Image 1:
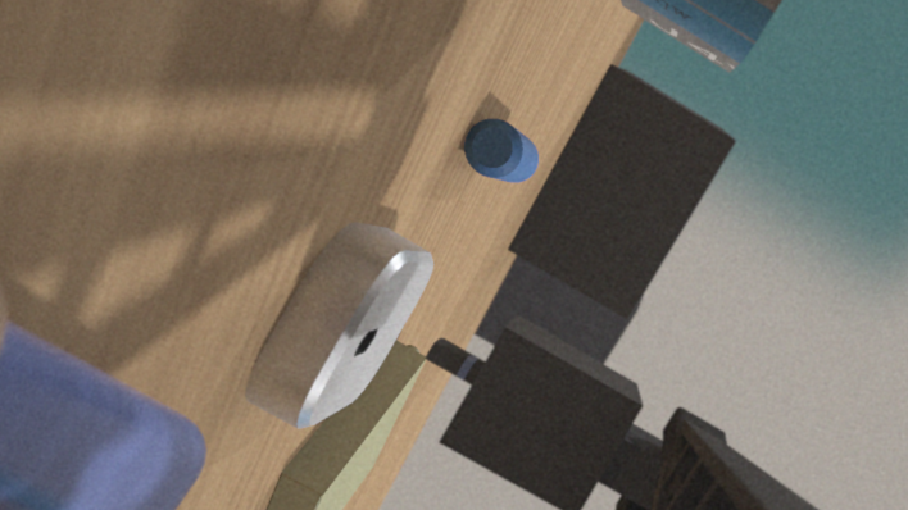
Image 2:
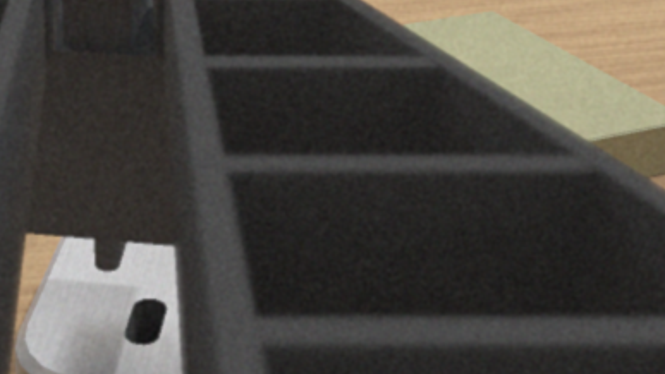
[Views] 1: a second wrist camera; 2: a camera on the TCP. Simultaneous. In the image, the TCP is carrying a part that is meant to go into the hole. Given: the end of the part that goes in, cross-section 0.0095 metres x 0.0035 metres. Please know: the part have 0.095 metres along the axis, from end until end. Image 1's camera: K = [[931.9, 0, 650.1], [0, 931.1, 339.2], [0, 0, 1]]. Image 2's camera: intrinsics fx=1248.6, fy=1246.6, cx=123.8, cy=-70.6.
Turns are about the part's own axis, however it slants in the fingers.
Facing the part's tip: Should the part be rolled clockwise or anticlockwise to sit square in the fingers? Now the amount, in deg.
9° clockwise

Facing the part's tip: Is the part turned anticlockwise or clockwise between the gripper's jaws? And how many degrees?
9° anticlockwise

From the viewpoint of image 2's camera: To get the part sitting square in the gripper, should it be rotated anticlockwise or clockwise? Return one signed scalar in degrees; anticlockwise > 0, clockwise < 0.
9
